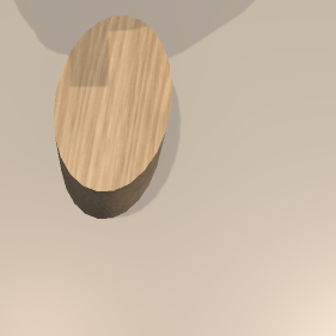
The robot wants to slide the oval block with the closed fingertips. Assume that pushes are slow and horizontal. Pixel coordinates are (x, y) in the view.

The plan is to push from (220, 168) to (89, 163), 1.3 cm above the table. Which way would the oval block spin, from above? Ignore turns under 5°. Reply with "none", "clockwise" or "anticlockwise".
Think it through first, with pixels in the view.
In the view, it goes mostly left.
The center of mass is at (112, 120). Projected to the push's height, it's at (112, 127).
The push's line passes below the center of mass.
Pushing left, below the center of mass, turns it clockwise.
Answer: clockwise
